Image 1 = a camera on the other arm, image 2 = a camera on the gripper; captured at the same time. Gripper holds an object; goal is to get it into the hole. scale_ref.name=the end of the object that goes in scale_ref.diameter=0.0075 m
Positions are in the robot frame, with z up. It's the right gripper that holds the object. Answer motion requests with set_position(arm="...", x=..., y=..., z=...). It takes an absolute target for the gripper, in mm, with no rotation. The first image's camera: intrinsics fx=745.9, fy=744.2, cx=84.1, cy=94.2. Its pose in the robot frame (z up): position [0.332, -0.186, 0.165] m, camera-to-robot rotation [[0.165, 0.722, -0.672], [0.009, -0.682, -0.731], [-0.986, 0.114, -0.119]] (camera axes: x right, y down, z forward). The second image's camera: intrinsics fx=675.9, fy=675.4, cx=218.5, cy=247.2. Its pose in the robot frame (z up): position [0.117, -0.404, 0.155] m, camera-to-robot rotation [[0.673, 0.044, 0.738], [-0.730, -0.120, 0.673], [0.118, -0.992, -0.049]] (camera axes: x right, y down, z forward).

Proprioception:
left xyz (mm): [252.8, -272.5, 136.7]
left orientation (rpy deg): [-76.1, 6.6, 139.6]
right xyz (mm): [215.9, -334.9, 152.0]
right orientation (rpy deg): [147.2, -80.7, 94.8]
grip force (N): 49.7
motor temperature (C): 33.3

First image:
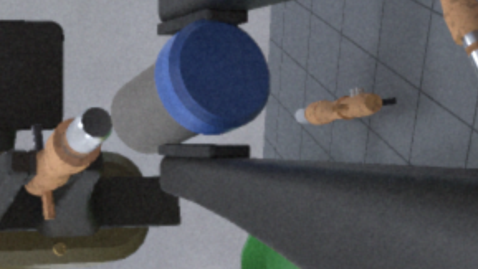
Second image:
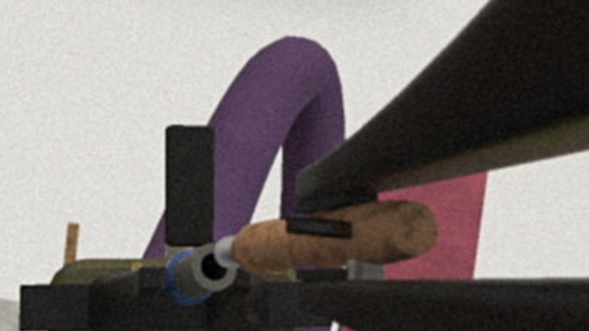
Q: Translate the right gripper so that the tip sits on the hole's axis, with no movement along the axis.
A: set_position(arm="right", x=219.9, y=-337.0, z=152.3)
